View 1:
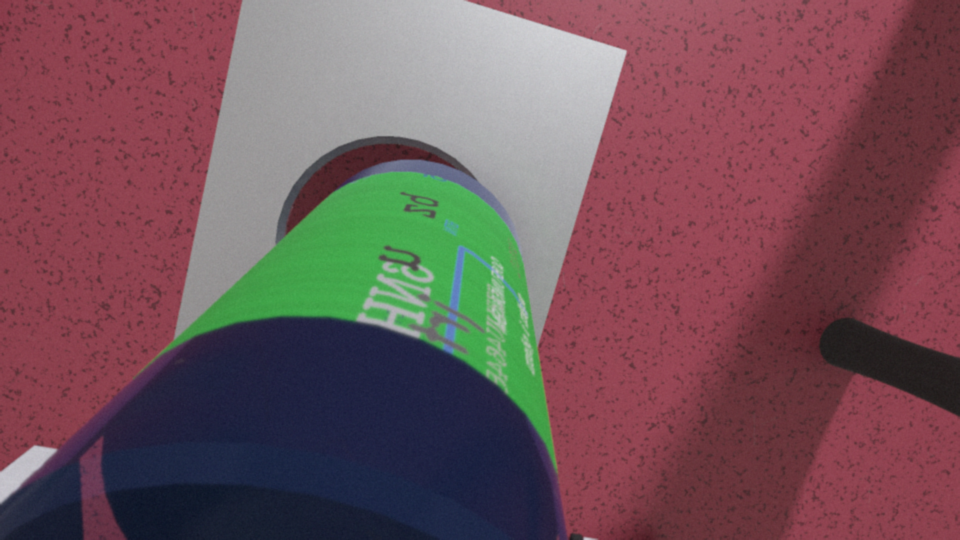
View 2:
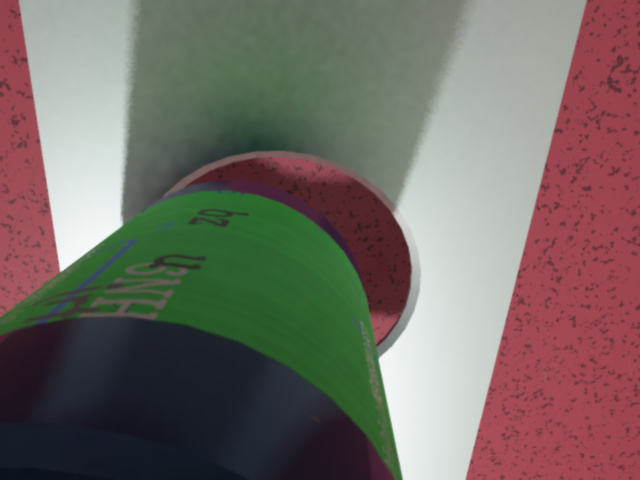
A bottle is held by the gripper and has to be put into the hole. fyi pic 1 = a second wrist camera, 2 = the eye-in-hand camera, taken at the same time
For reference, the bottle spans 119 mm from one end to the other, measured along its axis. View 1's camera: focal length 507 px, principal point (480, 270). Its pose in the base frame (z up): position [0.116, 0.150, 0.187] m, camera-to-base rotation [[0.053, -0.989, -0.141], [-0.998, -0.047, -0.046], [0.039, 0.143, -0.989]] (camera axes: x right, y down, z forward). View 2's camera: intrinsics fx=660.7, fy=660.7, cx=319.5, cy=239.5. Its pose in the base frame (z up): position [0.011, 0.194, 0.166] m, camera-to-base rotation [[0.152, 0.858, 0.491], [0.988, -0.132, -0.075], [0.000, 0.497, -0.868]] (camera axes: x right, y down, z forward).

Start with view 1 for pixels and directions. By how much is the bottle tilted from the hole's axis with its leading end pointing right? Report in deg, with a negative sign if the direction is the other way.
+3

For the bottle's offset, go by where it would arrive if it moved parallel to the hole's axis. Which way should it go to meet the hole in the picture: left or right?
Left

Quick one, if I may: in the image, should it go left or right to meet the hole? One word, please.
left

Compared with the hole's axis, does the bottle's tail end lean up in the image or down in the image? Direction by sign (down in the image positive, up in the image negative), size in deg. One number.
+16

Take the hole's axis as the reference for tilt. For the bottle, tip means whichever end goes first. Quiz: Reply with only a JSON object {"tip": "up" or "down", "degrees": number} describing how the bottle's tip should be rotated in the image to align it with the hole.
{"tip": "down", "degrees": 16}

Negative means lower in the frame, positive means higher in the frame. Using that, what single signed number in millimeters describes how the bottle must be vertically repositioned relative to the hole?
+2.2 mm

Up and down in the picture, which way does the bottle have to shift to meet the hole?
Up
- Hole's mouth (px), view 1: (390, 251)
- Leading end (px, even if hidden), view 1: (417, 263)
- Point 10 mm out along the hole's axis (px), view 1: (385, 255)
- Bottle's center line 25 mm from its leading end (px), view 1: (403, 303)
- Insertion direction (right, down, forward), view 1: [-0.04, -0.14, 0.99]
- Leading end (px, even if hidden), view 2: (234, 308)
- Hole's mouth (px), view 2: (278, 283)
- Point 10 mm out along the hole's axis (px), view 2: (276, 307)
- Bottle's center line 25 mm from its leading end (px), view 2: (218, 352)
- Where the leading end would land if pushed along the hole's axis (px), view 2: (239, 282)
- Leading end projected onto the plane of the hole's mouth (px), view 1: (420, 258)
